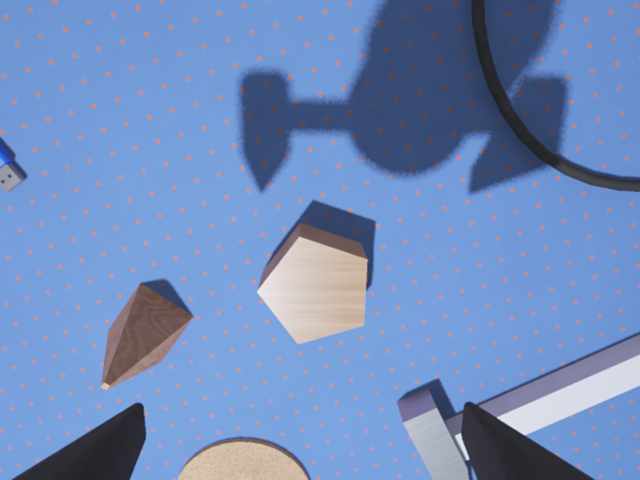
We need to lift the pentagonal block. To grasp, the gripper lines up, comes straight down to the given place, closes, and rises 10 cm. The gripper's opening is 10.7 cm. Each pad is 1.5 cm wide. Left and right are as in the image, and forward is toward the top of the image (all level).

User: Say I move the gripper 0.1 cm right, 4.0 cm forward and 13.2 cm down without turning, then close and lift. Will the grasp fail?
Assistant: Yes
